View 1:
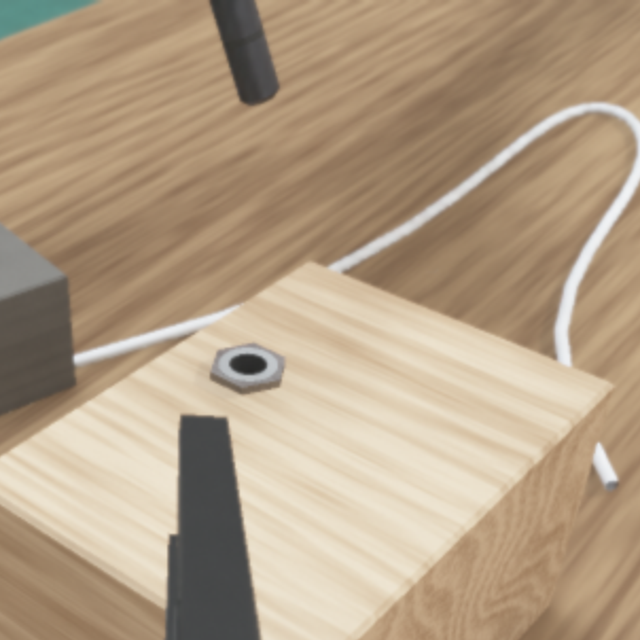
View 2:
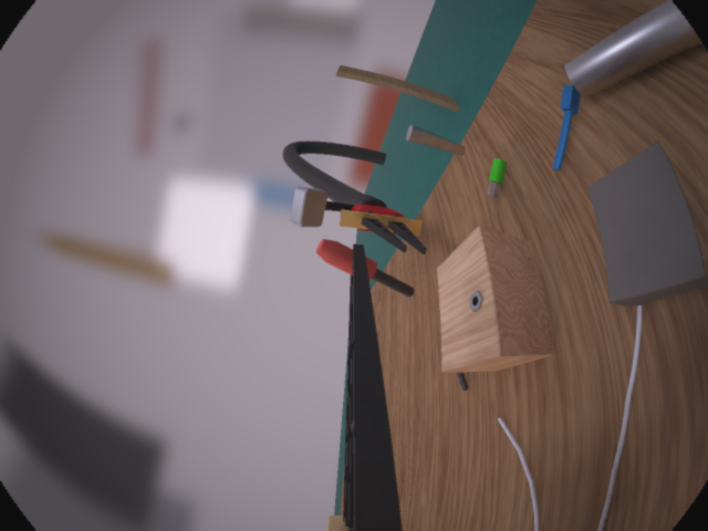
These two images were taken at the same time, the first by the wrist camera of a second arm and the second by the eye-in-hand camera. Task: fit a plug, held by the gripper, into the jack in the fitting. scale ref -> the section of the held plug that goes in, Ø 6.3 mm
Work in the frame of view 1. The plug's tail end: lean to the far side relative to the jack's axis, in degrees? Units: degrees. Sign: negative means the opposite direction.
5

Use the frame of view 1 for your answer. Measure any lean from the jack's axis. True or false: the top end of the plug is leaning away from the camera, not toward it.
True

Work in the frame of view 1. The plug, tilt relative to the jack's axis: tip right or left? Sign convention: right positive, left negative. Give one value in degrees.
19

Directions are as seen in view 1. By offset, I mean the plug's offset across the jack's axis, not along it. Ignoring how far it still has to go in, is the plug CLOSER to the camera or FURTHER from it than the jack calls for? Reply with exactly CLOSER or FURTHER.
FURTHER

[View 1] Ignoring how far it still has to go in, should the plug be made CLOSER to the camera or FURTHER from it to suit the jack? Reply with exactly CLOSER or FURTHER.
CLOSER
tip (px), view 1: (261, 99)
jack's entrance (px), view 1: (248, 364)
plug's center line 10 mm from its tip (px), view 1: (241, 33)
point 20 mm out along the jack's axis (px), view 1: (252, 263)
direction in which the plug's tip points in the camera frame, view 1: [0.32, 0.78, 0.54]
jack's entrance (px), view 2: (475, 301)
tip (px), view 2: (412, 292)
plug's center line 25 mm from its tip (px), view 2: (378, 275)
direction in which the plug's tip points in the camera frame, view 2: [0.84, 0.42, 0.35]
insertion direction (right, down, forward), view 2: [0.97, 0.17, 0.15]
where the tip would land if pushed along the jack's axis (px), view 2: (475, 302)
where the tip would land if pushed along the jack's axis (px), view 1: (250, 361)

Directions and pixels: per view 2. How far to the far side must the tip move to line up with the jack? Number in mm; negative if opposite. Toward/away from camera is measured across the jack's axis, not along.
0.8
